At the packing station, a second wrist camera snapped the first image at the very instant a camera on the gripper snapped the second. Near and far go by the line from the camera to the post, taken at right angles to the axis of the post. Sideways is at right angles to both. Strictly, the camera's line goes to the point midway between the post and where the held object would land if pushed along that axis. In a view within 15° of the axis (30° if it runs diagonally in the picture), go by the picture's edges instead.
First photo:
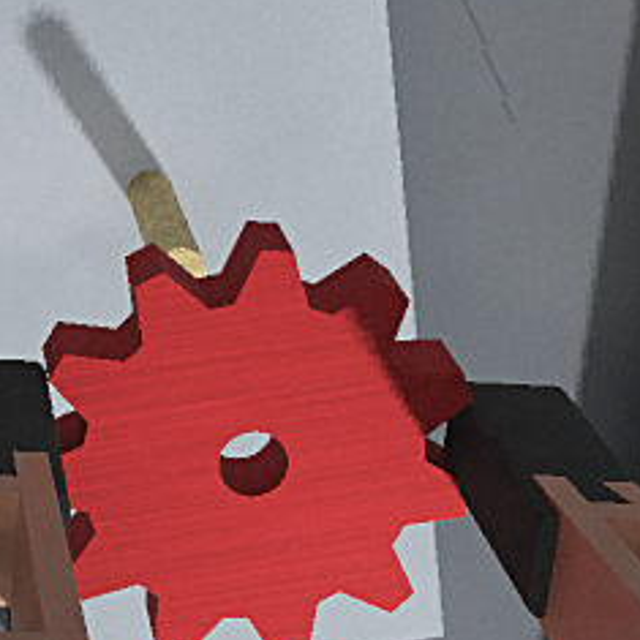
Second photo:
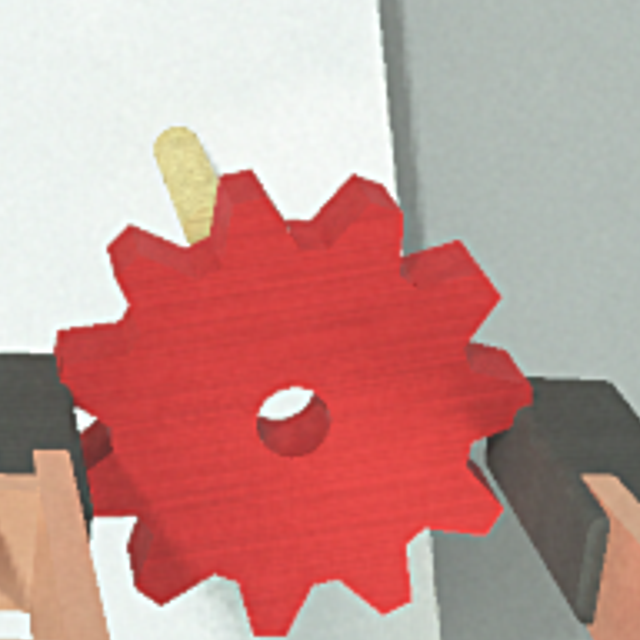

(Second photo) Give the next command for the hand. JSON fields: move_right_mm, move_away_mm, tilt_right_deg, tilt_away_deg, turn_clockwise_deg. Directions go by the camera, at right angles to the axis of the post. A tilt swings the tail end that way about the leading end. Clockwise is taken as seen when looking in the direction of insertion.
{"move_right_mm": -0.1, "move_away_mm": 0.1, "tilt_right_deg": 0, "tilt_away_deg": 0, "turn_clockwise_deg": 0}
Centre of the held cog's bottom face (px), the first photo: (239, 427)
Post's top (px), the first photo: (181, 272)
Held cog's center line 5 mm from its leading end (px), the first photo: (248, 451)
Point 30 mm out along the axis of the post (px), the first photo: (224, 385)
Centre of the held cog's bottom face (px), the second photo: (278, 385)
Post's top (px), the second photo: (211, 231)
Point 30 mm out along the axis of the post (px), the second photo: (260, 346)
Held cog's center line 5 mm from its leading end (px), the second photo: (288, 410)
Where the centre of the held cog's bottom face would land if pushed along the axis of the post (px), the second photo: (212, 230)
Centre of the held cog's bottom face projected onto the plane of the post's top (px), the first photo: (180, 273)
